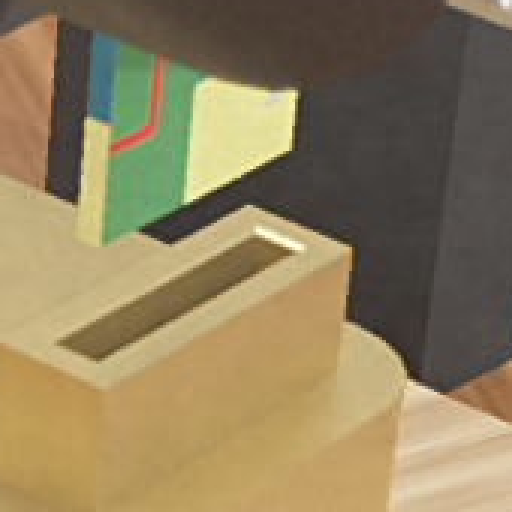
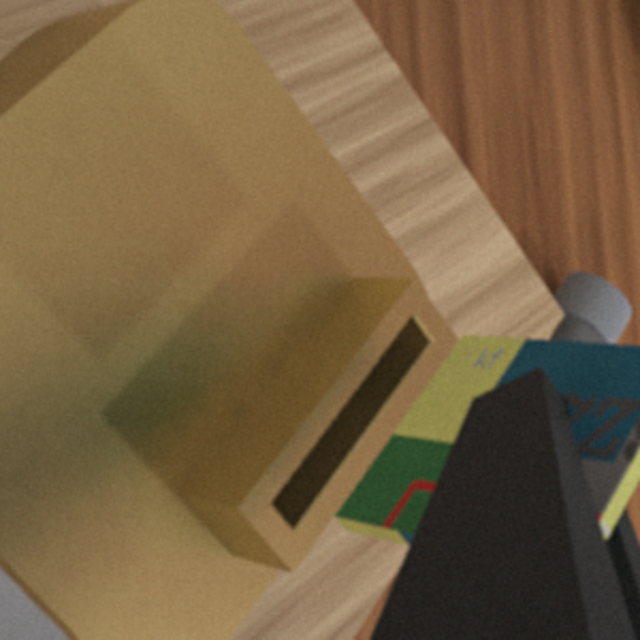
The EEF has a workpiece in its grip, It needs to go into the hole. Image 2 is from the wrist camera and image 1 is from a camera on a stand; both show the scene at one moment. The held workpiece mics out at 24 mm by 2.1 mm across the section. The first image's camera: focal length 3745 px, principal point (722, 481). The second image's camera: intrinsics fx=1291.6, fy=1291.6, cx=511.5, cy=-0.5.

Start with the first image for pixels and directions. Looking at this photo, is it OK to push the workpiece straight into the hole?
Yes. It's lined up and straight, so push it straight in.
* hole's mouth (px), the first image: (180, 292)
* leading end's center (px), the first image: (187, 193)
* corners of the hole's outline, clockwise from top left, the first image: (52, 340), (257, 229), (300, 247), (97, 360)
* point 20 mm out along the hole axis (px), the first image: (203, 55)
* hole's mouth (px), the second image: (357, 417)
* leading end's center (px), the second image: (406, 427)
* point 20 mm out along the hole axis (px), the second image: (482, 434)
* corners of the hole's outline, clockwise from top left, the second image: (413, 315), (432, 341), (295, 529), (272, 503)
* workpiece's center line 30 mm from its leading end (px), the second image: (624, 458)
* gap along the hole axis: 8.6 mm
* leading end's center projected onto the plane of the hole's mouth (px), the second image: (355, 420)
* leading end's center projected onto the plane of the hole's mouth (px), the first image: (177, 294)
